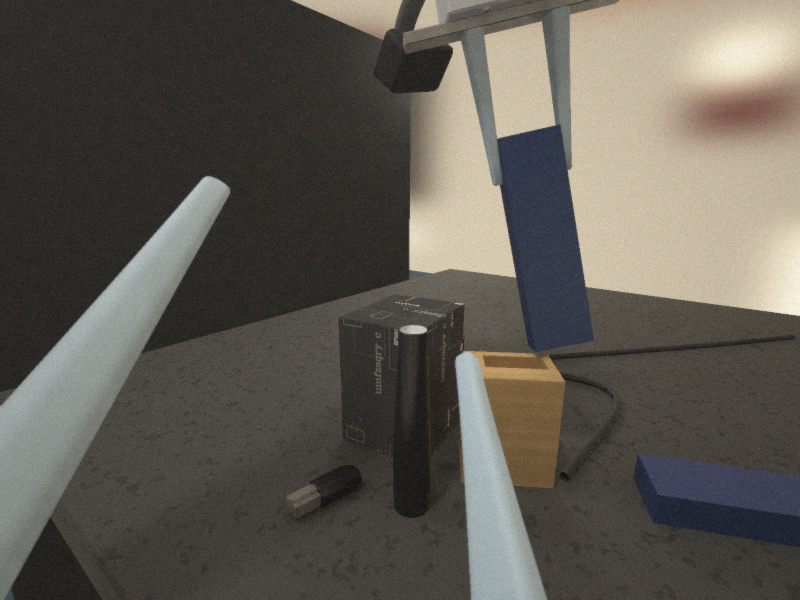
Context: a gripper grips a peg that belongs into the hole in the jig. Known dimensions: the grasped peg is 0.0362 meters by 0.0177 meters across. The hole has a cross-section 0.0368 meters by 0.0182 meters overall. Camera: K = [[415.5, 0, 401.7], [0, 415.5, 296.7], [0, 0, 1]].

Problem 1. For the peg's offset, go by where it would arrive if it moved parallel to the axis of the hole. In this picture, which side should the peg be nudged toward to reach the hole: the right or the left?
It should be nudged toward the left.
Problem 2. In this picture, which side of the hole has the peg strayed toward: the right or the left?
It has strayed toward the right.
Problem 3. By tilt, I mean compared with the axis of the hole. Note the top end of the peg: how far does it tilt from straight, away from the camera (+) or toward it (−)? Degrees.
2°
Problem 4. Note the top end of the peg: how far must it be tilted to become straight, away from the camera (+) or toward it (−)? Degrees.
-2°
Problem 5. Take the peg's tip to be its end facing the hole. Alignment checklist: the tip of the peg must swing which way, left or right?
left
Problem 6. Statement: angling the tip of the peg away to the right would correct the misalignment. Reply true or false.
false
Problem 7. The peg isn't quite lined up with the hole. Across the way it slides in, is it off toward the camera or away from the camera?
away
